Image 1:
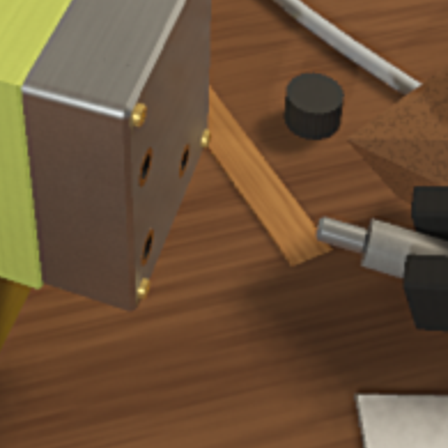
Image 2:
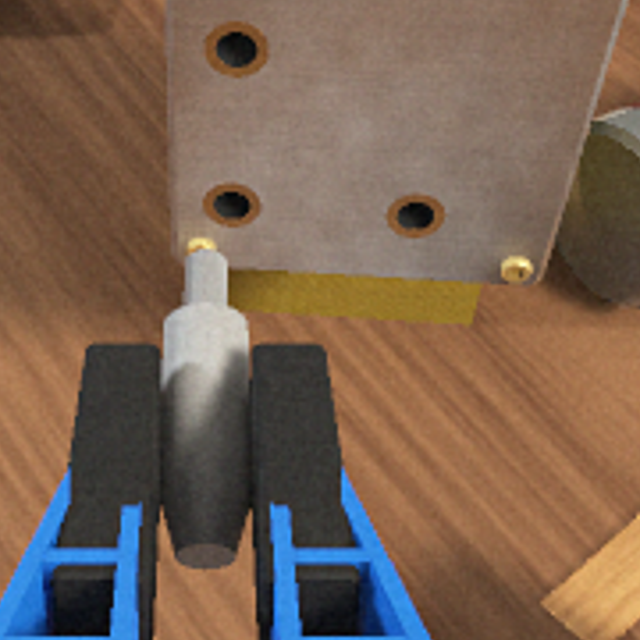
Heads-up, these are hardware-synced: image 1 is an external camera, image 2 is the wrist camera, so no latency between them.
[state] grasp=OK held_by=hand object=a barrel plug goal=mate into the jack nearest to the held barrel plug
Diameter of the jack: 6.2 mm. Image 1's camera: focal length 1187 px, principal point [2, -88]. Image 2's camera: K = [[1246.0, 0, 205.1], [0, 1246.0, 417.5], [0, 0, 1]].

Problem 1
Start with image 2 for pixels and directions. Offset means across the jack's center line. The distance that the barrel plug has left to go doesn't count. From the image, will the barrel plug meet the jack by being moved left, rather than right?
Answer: No
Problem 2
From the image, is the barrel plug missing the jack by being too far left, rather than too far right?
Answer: Yes
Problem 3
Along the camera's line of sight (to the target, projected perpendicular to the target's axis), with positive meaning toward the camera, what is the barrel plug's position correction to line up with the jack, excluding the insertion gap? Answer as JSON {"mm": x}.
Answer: {"mm": 2.7}
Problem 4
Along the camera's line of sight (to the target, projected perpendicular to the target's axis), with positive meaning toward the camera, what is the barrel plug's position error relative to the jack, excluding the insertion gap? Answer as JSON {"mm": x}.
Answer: {"mm": -2.7}
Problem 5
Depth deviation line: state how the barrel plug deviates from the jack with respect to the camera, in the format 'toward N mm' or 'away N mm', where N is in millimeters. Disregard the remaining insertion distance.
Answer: away 2.7 mm
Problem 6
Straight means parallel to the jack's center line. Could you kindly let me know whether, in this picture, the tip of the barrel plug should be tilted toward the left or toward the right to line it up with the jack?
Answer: The tip should be tilted toward the right.
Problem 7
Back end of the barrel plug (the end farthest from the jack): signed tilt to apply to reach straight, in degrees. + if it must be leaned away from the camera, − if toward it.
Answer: -7°
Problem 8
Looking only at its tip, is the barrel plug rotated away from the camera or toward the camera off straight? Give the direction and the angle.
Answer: Toward the camera, 7°
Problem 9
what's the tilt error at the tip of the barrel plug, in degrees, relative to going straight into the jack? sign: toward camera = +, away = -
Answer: +7°
